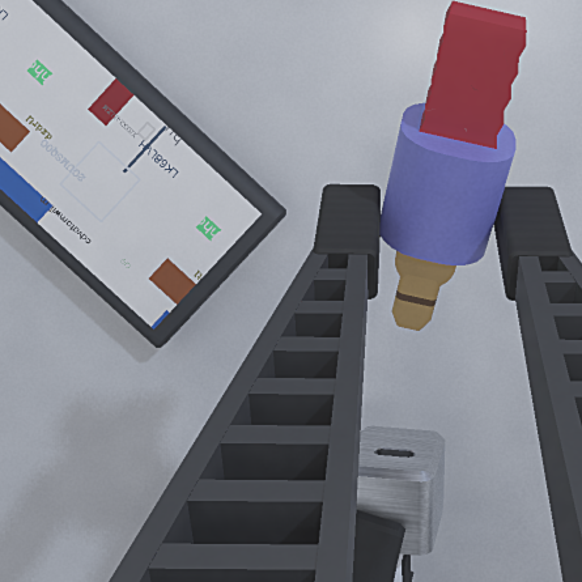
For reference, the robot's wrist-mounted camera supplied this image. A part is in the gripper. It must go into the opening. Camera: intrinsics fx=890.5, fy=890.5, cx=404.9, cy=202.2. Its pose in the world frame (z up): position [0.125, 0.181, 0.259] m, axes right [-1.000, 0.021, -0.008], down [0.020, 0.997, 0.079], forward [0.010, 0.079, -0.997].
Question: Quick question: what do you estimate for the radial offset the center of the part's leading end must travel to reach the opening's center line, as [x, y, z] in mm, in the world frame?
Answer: [2.2, -0.2, -1.0]

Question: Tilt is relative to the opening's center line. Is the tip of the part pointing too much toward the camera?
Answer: No

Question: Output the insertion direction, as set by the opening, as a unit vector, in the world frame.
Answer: [0.04, 1.00, -0.06]

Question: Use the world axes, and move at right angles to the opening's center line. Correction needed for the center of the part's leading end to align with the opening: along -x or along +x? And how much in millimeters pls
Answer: 2.2 mm +x

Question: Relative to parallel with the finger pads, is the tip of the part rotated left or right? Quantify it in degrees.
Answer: 11° left

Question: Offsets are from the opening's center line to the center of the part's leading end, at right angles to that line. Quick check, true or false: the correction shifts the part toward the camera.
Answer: False

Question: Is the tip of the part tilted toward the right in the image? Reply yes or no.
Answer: no

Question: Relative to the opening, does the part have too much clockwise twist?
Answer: No.

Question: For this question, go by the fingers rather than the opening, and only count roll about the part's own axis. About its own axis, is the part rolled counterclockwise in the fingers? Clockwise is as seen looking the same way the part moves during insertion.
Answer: No
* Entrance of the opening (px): (394, 452)
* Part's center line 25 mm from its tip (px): (437, 216)
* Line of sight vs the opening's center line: 66°
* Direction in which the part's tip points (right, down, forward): [-0.20, 0.84, 0.50]
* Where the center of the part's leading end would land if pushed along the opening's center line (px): (406, 454)
